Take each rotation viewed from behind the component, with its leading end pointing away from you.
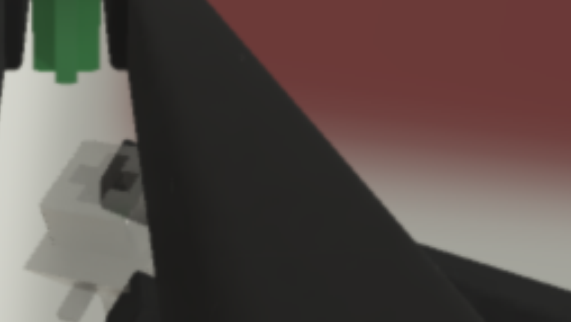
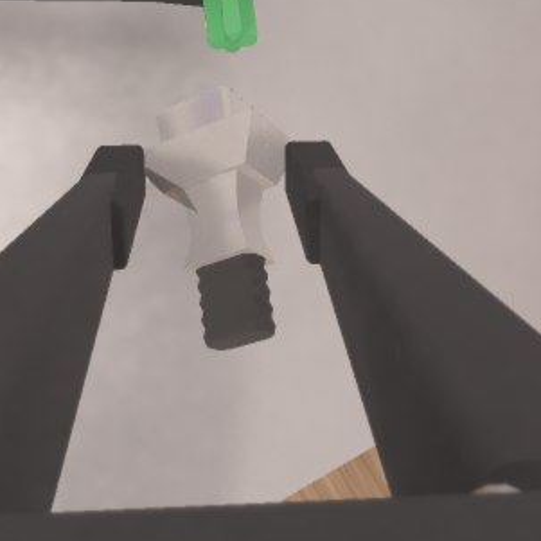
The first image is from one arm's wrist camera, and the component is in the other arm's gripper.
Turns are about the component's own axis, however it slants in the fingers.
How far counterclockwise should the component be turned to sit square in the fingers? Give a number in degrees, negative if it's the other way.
-30
